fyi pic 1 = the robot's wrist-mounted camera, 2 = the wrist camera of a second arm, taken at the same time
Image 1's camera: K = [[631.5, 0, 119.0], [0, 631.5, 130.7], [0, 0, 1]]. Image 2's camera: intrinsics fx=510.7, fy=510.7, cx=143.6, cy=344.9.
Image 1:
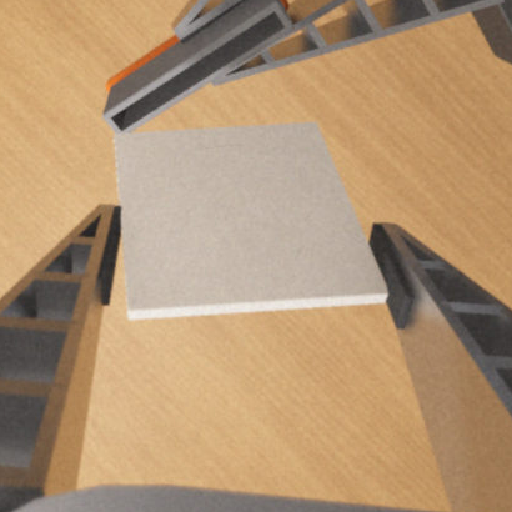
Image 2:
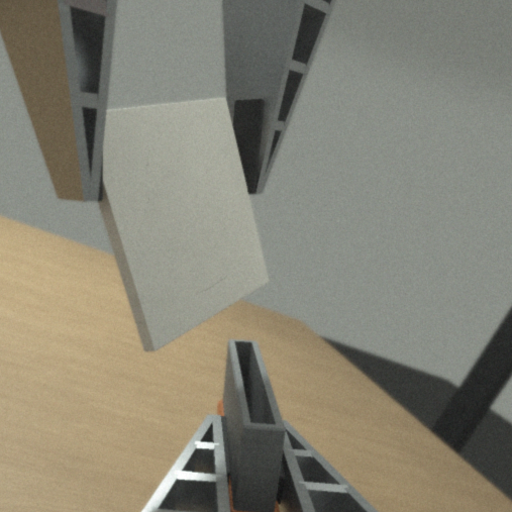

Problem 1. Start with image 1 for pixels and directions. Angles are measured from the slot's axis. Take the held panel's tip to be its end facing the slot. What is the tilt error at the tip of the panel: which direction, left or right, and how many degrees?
Left, 7°
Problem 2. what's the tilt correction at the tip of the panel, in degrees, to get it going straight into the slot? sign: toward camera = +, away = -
-18°
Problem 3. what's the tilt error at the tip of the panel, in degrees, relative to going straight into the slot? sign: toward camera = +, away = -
+18°
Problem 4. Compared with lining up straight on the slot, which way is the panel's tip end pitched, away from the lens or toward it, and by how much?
Toward the lens, 18°
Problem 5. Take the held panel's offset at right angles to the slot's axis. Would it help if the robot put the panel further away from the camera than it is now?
No
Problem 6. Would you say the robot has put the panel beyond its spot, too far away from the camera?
Yes
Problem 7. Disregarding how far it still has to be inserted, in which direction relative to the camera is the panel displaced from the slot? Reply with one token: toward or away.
away
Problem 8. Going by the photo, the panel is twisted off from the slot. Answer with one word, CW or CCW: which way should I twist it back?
CCW
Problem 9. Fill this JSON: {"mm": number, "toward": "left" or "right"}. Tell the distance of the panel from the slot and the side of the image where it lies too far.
{"mm": 4.6, "toward": "right"}
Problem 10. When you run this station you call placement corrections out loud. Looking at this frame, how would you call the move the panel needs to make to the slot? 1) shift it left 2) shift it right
1
